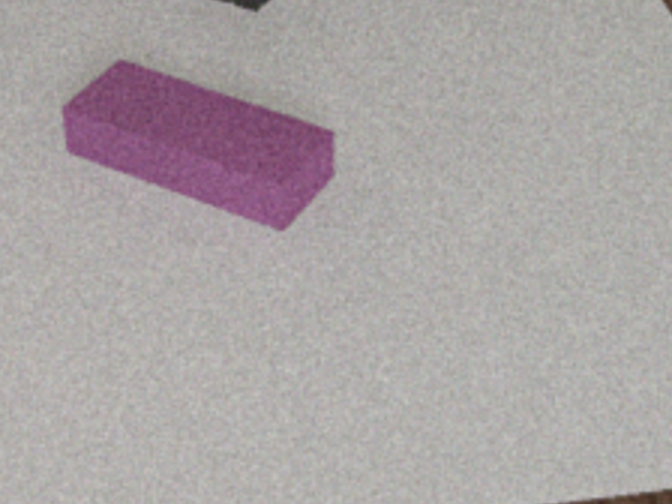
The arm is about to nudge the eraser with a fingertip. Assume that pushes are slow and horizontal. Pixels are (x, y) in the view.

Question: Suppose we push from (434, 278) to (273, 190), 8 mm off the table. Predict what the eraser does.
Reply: It slides along with almost no turn.
